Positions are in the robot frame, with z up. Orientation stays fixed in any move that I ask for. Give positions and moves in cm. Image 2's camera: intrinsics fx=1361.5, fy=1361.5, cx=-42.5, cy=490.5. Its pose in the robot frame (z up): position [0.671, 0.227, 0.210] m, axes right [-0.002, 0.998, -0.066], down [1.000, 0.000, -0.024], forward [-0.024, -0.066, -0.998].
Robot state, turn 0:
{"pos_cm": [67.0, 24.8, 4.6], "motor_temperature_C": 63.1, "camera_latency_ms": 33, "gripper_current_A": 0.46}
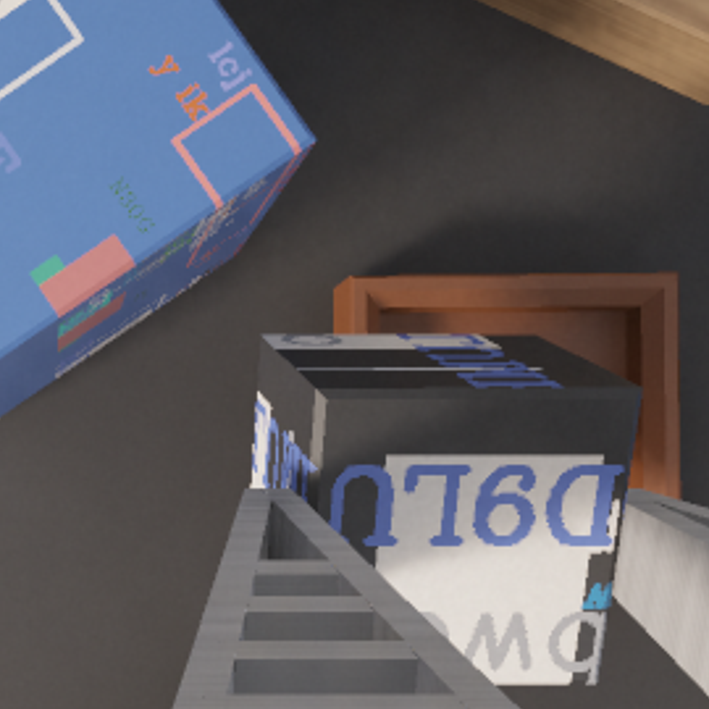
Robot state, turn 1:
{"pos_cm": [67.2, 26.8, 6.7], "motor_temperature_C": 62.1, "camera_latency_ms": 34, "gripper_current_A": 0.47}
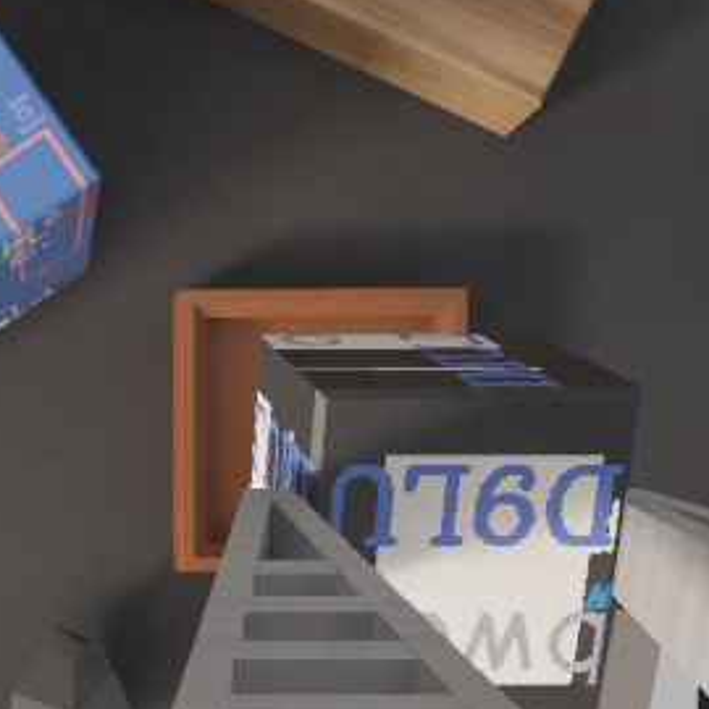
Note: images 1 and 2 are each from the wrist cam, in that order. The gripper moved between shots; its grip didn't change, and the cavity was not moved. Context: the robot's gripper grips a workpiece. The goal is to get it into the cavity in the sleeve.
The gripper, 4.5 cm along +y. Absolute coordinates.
[67.2, 31.3, 6.7]
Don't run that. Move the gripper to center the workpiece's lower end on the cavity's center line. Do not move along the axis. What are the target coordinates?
[66.5, 26.9, 6.7]
